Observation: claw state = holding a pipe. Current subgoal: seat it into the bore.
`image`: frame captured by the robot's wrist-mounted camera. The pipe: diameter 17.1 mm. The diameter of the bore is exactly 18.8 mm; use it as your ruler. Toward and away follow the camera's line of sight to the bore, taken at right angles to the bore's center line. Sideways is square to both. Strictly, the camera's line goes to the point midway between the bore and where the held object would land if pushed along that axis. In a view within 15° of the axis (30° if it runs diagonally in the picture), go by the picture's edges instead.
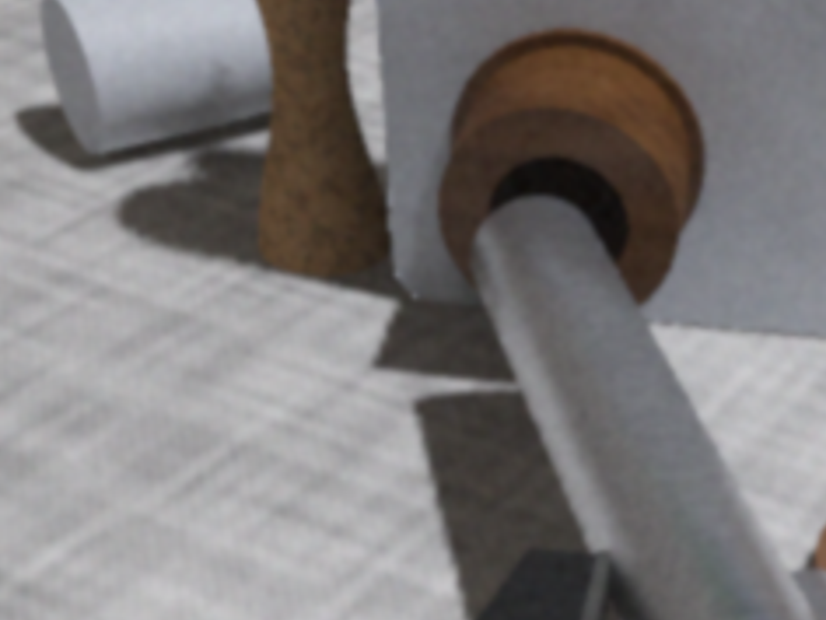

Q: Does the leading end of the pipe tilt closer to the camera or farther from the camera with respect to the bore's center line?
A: farther
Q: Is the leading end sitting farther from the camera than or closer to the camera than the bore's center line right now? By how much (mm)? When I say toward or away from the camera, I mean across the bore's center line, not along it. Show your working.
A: Leading end at (535, 257), bore at (558, 222)
Gap along the axis ≈ 4.8 mm
Pushed straight in, it lands at (540, 240)
Its miss has a component of 22.9 px farther from the camera
Scale that way ≈ 6.64 px/mm
Offset = 22.9 / 6.64 = 3.4 mm
Answer: 3.4 mm farther
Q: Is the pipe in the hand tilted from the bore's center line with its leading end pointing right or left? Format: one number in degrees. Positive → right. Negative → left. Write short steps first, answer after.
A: Leading end at (535, 257)
50 mm back along its center line: (628, 444)
If it were straight, that would be at (470, 473)
The difference has a component of 142.4 px right
At about 9.15 px/mm, that's 142.4 / 9.15 = 15.6 mm
Its back end leans asin(15.6 / 50) = 18° that way, so its leading end points left
Answer: -18
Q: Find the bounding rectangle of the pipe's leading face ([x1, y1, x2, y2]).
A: [471, 196, 598, 316]
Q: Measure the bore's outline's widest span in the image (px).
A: 144
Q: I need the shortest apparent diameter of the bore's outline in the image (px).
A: 125
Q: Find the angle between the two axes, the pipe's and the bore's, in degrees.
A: 20
